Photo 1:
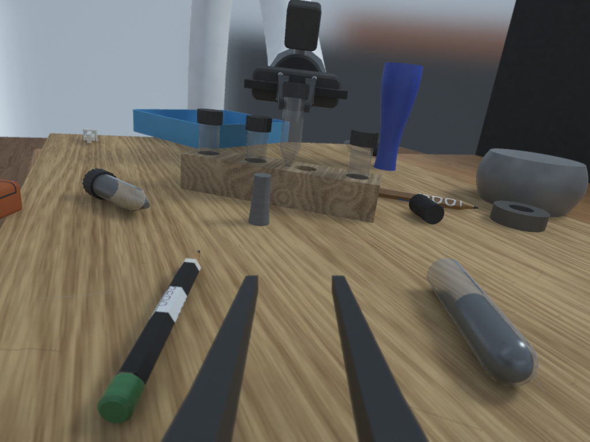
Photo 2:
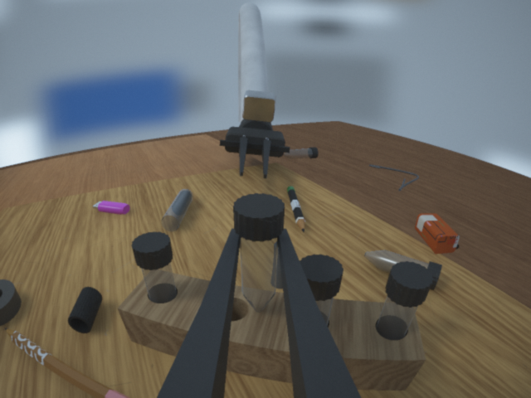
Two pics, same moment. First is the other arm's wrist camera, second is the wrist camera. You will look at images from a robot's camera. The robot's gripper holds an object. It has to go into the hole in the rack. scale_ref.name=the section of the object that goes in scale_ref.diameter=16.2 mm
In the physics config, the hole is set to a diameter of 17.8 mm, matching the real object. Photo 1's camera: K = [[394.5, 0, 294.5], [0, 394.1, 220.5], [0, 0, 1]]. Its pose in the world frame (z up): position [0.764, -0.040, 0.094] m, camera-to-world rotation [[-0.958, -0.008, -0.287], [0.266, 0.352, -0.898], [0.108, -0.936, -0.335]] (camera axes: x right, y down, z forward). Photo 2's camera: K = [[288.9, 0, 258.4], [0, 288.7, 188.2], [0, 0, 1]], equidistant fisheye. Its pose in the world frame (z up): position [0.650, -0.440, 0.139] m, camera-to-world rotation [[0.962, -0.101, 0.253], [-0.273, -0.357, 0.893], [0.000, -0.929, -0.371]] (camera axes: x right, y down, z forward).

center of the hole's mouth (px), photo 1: [305, 168]
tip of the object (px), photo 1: [288, 165]
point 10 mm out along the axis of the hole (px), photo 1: [307, 155]
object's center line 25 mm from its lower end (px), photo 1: [291, 133]
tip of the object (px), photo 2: [258, 309]
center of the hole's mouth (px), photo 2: [231, 308]
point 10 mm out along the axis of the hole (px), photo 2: [230, 295]
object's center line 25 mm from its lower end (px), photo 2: [258, 275]
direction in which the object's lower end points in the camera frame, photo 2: [0.00, 0.90, 0.43]
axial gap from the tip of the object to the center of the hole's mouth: 0.3 mm
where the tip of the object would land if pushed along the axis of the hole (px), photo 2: [258, 310]
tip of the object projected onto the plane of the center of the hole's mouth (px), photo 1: [288, 166]
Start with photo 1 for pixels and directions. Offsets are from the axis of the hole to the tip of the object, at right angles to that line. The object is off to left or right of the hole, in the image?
Left
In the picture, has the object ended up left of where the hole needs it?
Yes
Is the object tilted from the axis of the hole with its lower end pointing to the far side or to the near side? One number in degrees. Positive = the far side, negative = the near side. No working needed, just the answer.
-4
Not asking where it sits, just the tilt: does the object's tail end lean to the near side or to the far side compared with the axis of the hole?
far side
